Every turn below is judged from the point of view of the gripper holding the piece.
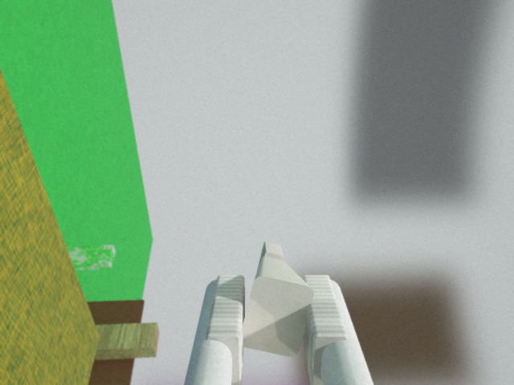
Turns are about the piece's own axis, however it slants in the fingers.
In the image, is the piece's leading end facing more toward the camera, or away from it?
away
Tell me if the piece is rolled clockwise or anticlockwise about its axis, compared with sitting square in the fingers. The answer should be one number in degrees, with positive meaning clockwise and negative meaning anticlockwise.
13
